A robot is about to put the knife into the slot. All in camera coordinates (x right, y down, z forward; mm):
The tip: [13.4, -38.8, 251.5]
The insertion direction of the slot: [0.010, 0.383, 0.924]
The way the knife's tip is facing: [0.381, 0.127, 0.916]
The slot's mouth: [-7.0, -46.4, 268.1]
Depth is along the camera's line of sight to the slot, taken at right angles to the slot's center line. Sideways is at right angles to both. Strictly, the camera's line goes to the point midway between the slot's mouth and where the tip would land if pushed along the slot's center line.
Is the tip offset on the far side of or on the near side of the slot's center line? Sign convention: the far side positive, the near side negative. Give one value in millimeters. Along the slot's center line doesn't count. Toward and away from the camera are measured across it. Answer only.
-13
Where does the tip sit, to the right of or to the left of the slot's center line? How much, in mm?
21 mm right
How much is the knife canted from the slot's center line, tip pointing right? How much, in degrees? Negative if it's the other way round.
22
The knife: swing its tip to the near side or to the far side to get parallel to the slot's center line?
near side
